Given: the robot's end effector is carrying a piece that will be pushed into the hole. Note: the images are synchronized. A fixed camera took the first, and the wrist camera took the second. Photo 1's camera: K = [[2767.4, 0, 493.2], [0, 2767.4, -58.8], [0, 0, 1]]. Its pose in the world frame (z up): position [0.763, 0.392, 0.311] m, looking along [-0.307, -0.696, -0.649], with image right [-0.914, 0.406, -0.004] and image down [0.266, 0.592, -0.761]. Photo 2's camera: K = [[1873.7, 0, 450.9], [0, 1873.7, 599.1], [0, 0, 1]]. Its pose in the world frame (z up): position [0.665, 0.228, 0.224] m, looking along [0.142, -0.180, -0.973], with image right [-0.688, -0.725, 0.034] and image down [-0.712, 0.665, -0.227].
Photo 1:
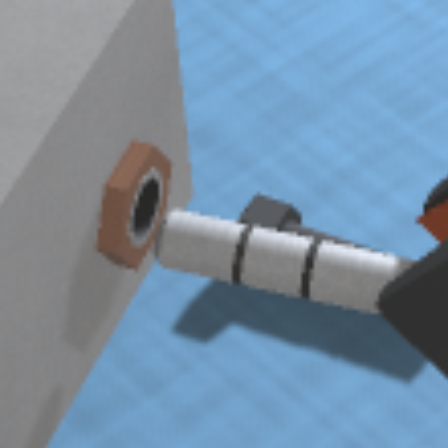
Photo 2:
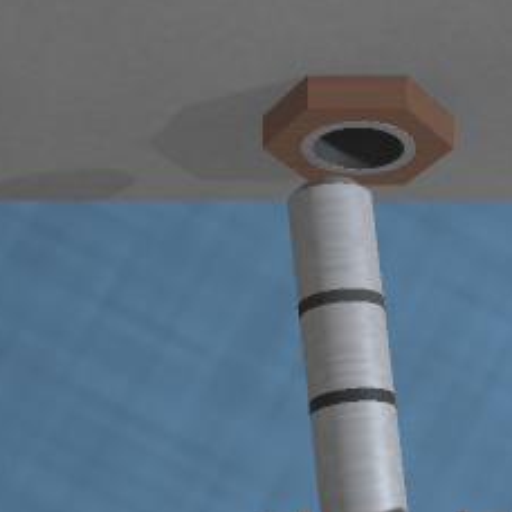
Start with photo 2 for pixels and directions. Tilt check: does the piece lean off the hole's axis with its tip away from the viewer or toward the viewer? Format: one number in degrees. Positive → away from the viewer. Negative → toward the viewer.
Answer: -4
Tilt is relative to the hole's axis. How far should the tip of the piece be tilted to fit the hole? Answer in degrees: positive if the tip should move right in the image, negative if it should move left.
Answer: +6°
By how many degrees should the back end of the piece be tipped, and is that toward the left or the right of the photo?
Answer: 6°, toward the left.
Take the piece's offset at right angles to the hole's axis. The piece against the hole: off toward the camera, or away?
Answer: away
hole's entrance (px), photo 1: [145, 208]
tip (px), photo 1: [160, 236]
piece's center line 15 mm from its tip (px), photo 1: [294, 265]
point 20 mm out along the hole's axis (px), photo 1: [318, 251]
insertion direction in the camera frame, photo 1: [-0.95, -0.20, 0.24]
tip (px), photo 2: [327, 188]
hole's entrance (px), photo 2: [358, 148]
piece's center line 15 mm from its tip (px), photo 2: [349, 380]
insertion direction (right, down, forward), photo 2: [-0.02, -0.97, 0.23]
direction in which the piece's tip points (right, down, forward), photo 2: [-0.12, -0.98, 0.16]
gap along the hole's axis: 2.6 mm
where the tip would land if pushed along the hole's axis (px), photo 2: [327, 156]
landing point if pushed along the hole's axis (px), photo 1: [137, 231]
